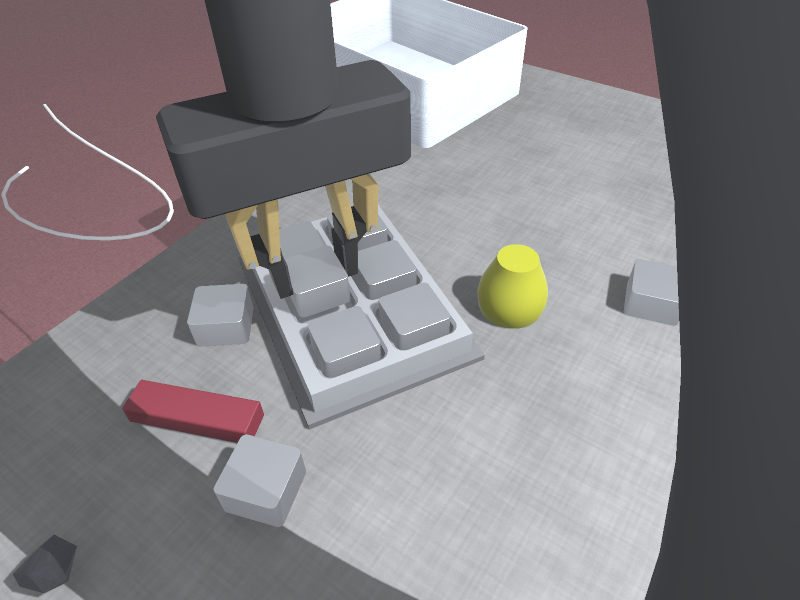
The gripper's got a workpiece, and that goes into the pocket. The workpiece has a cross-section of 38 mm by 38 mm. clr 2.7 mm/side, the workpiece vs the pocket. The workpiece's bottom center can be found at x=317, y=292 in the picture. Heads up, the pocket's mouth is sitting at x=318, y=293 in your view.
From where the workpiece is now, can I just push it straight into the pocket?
Yes. It's lined up and straight, so guide it straight in.
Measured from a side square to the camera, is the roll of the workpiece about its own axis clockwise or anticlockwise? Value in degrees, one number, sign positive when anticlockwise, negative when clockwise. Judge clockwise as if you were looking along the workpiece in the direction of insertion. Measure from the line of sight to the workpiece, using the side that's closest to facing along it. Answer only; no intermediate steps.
+13
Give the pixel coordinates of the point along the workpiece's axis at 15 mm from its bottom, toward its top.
x=315, y=277
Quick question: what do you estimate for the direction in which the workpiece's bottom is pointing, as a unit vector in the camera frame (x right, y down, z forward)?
[0.02, 0.69, 0.72]
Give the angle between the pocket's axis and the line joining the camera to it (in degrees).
45
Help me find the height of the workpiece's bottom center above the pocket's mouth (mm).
0.2
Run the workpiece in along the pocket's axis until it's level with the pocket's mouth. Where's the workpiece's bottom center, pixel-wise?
x=317, y=292
